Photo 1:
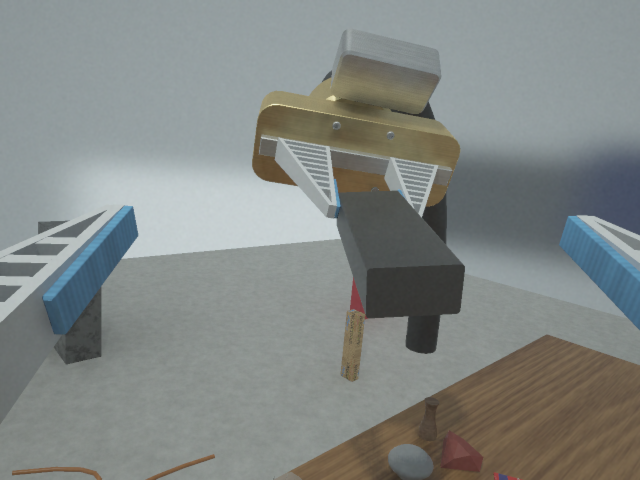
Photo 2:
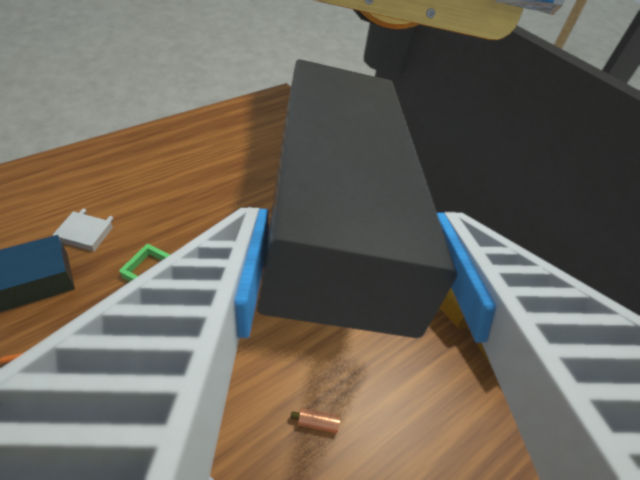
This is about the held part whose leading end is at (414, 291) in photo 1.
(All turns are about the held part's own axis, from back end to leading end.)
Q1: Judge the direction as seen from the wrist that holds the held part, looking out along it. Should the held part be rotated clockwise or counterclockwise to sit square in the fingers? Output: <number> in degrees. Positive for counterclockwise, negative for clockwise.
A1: 11
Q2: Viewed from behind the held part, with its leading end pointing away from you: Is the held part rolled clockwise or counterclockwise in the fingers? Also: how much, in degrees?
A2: 11 deg clockwise
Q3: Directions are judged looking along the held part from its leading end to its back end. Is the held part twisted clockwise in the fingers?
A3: no
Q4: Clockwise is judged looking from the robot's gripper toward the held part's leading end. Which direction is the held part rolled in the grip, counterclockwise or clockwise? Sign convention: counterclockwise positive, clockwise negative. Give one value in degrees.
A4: -11
